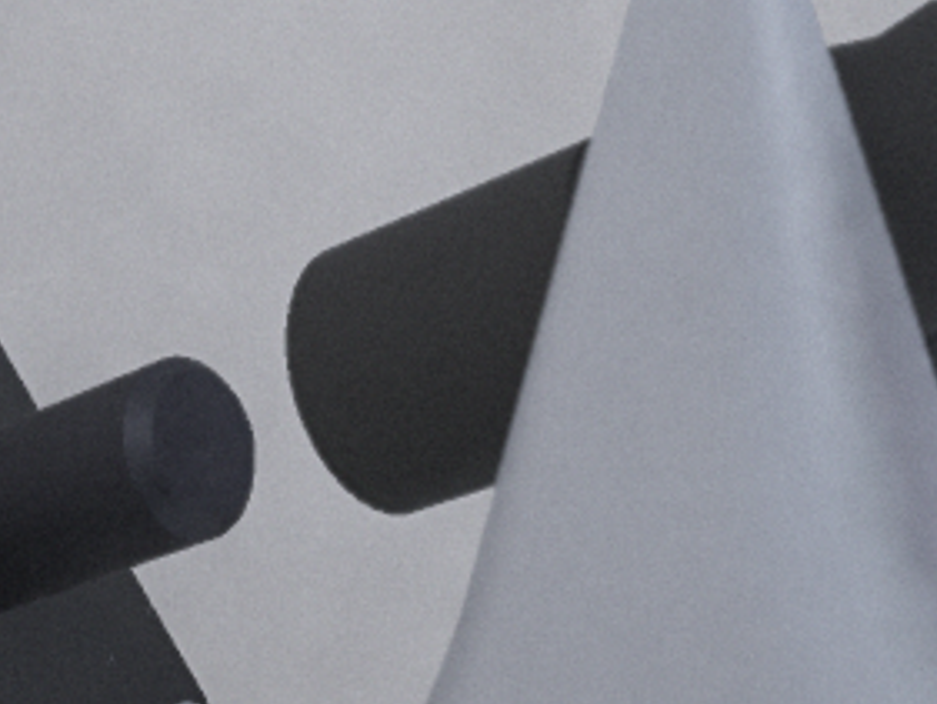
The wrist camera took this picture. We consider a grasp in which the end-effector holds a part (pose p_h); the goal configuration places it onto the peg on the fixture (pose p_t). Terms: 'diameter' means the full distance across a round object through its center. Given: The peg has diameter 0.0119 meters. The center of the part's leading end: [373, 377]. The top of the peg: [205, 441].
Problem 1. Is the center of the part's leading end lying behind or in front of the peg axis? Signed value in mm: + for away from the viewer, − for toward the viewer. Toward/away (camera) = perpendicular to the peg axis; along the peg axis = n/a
0.0
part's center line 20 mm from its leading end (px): [649, 272]
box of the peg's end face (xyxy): [152, 369, 255, 516]
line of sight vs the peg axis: 49°
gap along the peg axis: 14.0 mm
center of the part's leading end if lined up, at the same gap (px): [373, 377]
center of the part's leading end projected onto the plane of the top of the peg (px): [205, 441]
